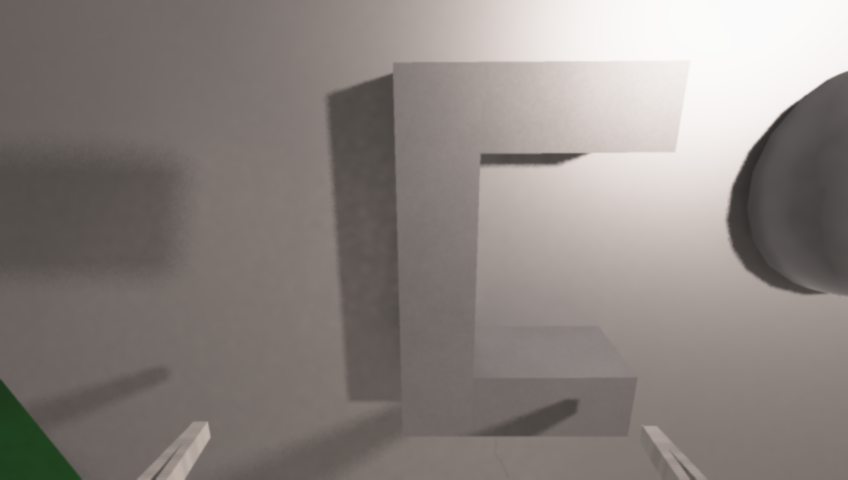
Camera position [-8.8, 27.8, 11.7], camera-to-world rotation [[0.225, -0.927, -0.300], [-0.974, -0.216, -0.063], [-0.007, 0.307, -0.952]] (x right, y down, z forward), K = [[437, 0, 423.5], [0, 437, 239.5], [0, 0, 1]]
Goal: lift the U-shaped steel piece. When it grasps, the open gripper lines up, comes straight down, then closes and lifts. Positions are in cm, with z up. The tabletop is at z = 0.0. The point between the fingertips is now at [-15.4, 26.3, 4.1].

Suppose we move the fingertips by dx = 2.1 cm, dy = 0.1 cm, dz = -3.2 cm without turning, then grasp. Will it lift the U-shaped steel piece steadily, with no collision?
Yes

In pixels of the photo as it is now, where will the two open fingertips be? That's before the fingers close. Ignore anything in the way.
[268, 278] and [611, 281]

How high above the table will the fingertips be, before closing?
0.9 cm

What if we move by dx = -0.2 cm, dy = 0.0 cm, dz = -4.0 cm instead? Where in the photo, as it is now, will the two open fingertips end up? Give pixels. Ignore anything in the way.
[271, 339] and [576, 342]

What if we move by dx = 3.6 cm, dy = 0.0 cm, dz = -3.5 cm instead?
[282, 226] and [630, 228]

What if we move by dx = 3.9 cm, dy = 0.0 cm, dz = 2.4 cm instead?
[147, 327] and [833, 333]

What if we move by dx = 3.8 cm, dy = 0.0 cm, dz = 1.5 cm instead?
[181, 305] and [778, 310]
